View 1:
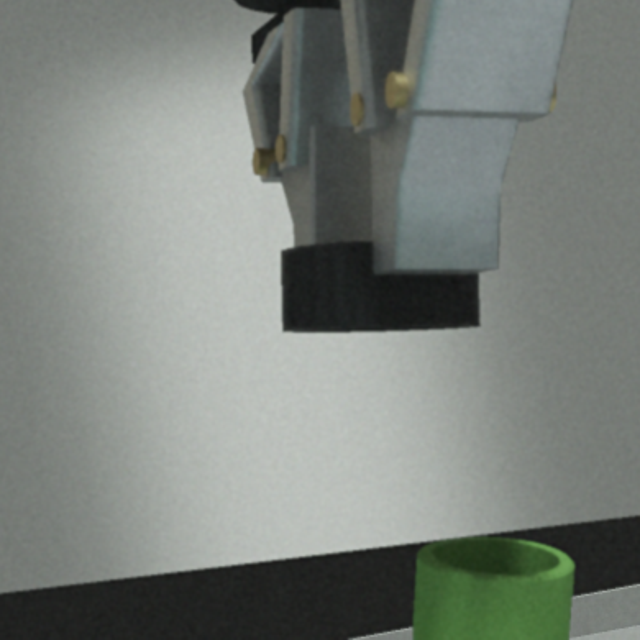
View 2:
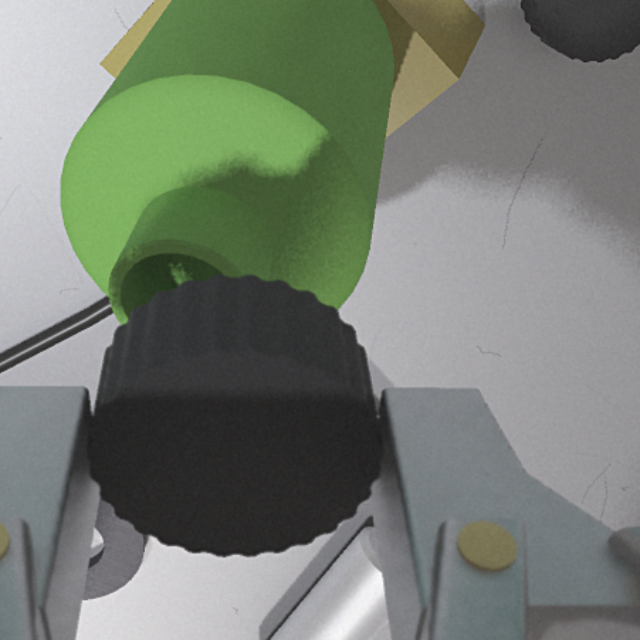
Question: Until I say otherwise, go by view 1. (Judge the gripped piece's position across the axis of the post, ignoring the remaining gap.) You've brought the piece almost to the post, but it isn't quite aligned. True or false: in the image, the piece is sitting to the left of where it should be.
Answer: True
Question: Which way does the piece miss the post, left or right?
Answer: left
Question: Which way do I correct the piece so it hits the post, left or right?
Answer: right
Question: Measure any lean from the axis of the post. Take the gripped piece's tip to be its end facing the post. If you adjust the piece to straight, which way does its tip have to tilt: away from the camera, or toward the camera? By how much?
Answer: Away from the camera, 9 degrees
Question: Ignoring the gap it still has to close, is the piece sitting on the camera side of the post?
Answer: No
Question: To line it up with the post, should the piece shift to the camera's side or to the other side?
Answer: the camera's side
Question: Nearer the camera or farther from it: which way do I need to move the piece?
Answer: Nearer the camera.
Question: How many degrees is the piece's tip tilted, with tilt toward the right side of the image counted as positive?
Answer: 5°
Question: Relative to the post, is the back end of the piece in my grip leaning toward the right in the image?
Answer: No
